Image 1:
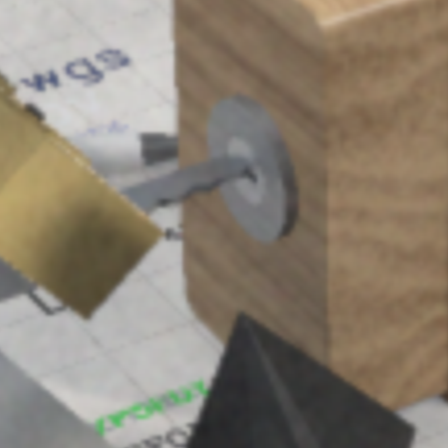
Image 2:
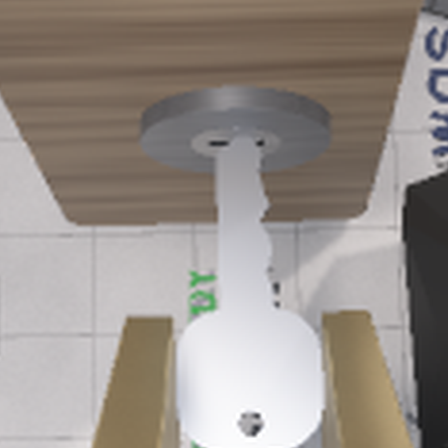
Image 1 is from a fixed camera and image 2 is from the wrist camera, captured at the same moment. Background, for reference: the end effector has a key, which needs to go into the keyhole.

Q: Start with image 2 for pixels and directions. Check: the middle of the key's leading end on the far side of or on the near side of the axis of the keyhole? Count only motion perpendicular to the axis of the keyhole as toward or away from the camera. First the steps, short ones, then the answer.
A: Image 2: tip at (242, 138), keyhole at (236, 143)
Image 1: tip at (247, 163), keyhole at (245, 170)
Let g be the gap along the axis, d the offset away from image 2's camera, and s the offset to the right in image 2
s ≈ 1.1 mm
In image 2 it looks -0.7 mm out along the axis: 0.94 g + 0.34 d = -0.7
In image 1 it looks -1.3 mm across the axis (down is positive): 0.79 d + 0.61 s = -1.3
Solving: g = 0.2 mm, d = -2.5 mm
So: near side
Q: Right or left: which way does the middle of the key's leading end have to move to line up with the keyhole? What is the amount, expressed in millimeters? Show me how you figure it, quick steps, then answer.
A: Tip at (242, 138), keyhole at (236, 143)
Gap along the axis ≈ 0.1 mm
Pushed straight in, it lands at (242, 137)
Its miss has a component of 7.0 px right
Scale that way ≈ 6.14 px/mm
Offset = 7.0 / 6.14 = 1.1 mm
So: 1.1 mm left
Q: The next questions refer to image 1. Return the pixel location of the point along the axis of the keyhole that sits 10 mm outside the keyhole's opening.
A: (203, 185)
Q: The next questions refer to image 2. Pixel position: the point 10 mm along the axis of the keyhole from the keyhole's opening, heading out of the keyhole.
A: (237, 202)
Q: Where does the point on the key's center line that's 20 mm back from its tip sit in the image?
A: (246, 258)
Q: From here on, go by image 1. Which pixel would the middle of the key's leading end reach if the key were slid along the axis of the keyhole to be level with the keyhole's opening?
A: (248, 163)
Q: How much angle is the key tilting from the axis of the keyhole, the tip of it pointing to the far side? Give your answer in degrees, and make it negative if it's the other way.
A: 0
